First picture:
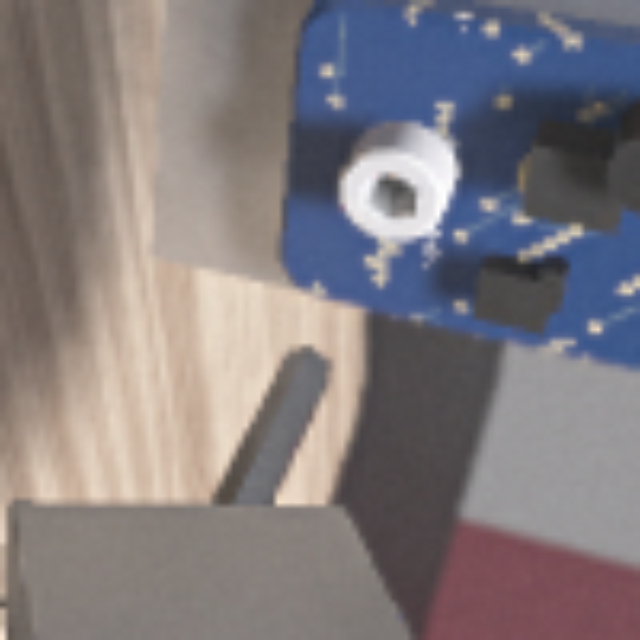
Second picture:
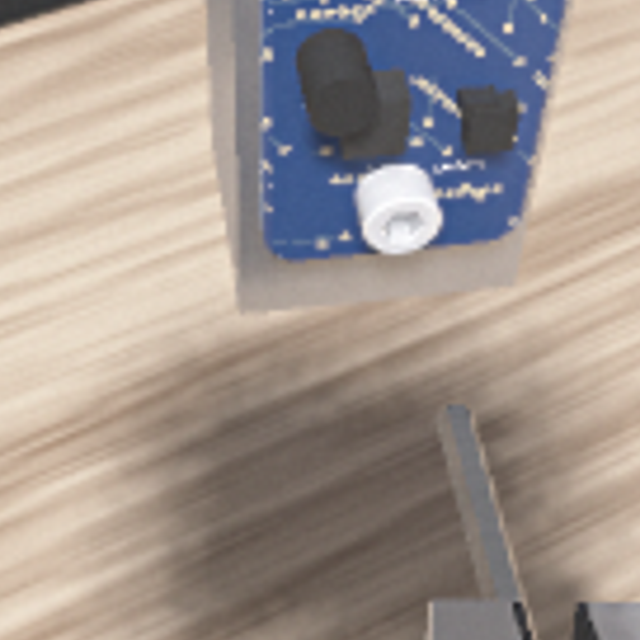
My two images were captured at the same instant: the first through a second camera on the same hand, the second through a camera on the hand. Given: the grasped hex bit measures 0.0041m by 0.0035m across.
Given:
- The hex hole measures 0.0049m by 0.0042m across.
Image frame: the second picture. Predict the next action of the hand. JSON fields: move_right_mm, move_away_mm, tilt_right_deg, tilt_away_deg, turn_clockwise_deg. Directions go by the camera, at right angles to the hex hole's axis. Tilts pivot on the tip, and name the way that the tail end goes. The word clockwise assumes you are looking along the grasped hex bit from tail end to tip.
{"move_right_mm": 0.2, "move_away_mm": 0.1, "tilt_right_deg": 0, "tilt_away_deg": 0, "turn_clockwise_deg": 0}
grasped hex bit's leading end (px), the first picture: [309, 364]
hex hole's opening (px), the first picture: [389, 197]
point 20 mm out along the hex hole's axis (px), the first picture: [332, 317]
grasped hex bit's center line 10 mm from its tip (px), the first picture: [273, 438]
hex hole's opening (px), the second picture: [403, 228]
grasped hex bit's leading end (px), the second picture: [453, 413]
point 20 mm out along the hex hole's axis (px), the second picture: [440, 359]
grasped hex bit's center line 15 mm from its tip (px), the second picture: [487, 536]
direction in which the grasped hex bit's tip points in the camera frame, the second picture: [-0.13, -0.76, 0.64]
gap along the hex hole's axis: 0.0273 m
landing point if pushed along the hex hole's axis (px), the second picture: [401, 227]
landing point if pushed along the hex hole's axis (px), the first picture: [389, 196]
